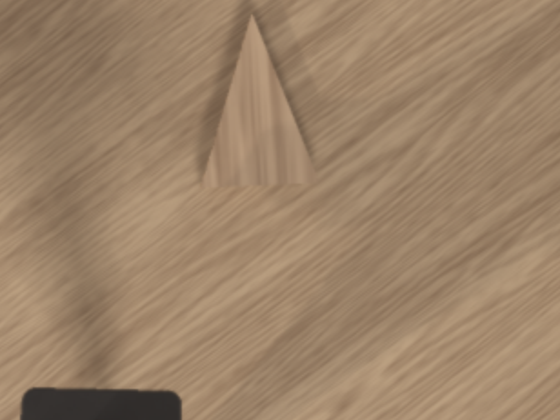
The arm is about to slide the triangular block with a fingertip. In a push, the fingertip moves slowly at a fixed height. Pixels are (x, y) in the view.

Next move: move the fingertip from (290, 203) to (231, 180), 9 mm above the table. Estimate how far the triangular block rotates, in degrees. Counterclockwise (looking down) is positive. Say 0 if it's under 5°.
-13
